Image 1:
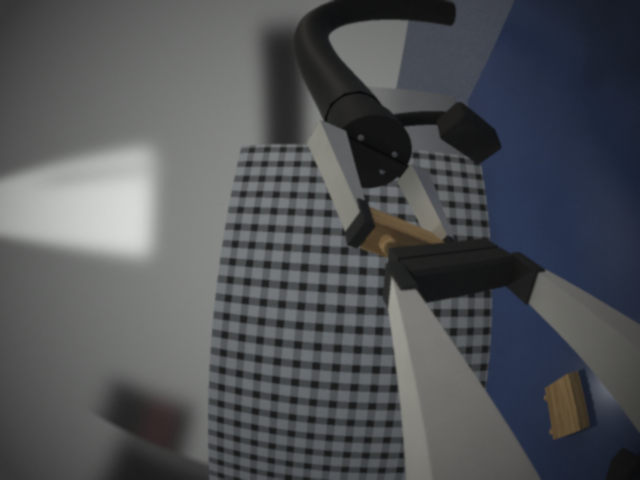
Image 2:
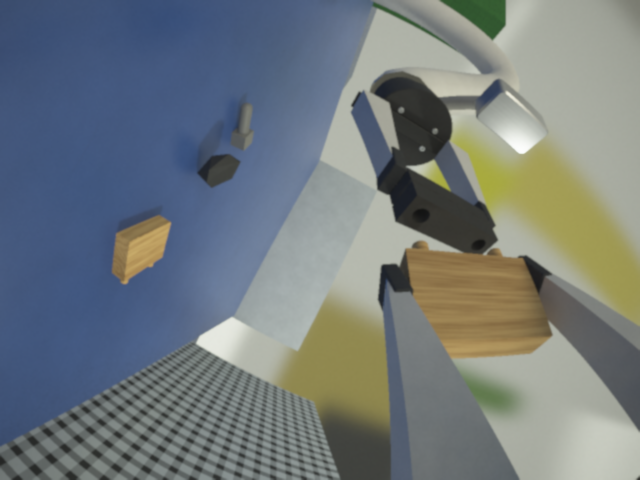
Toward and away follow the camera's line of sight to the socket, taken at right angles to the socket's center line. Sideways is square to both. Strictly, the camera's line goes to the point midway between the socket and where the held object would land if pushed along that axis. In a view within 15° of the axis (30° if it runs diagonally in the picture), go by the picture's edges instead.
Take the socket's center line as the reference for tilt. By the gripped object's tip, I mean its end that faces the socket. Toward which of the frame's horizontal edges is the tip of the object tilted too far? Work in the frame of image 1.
Toward the bottom edge

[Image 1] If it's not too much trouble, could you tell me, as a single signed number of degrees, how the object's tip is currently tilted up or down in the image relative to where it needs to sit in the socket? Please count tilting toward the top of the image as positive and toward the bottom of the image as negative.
-2°

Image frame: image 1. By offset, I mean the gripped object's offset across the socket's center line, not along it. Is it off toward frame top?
No

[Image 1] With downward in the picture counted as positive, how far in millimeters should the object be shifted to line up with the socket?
-6.2 mm

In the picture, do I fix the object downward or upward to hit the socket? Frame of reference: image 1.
Fix it upward in the picture.

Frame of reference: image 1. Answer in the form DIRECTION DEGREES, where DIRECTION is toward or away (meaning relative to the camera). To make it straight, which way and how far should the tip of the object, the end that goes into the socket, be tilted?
away 3

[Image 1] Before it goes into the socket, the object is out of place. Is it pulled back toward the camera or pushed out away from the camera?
Pulled back
